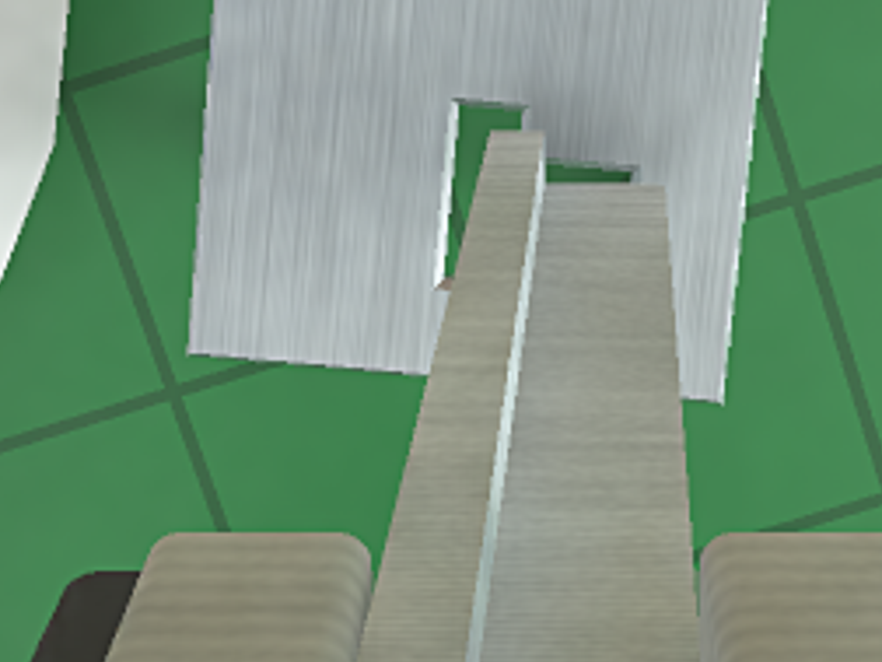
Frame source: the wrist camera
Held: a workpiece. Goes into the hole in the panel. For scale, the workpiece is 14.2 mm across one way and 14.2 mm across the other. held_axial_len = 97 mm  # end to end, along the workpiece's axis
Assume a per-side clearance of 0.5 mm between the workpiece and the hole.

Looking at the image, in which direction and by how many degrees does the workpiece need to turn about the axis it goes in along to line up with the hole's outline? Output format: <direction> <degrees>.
clockwise 5
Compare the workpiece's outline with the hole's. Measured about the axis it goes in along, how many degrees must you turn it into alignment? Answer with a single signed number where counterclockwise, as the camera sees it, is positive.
-5 degrees
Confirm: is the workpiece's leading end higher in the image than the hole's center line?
Yes
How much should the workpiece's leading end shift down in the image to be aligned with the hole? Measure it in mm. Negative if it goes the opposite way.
+0.9
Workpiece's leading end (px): (577, 215)
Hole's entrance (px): (539, 202)
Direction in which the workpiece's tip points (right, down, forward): [0.04, -0.15, 0.99]
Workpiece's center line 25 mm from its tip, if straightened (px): (584, 310)
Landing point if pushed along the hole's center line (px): (576, 192)
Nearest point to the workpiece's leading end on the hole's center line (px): (540, 226)
